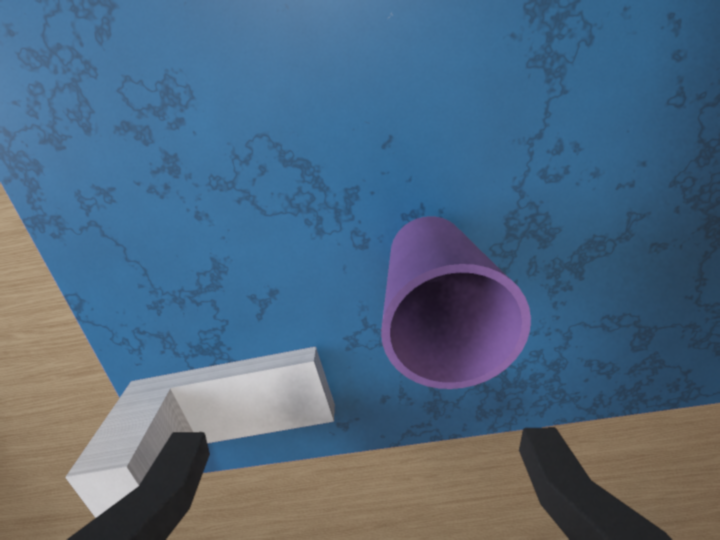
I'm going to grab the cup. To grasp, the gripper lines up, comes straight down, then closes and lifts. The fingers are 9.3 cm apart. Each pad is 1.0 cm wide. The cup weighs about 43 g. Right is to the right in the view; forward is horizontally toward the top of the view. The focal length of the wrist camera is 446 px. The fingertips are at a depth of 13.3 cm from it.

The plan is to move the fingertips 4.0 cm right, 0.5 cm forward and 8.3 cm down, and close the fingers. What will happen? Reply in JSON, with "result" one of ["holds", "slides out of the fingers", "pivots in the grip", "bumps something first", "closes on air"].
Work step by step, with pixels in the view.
Open fingertips: (347, 291) and (550, 288)
Their height above the table: 5.3 cm
Way in: clear.
The fingers overlap it by 2.7 cm from their tips.
Width at the pads: 5.7 cm
Once gripped, the pads press on it about 5° from head-on.
Weight: about 43 g
Center of mass: (439, 283), 0.5 cm horizontally from the middle of where it's gripped
The pads can hold that.
Answer: {"result": "holds"}

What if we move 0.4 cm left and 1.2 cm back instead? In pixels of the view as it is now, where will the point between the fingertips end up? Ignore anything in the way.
(352, 470)

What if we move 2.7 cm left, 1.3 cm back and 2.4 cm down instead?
(288, 416)

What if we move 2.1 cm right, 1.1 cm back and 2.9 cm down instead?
(419, 400)
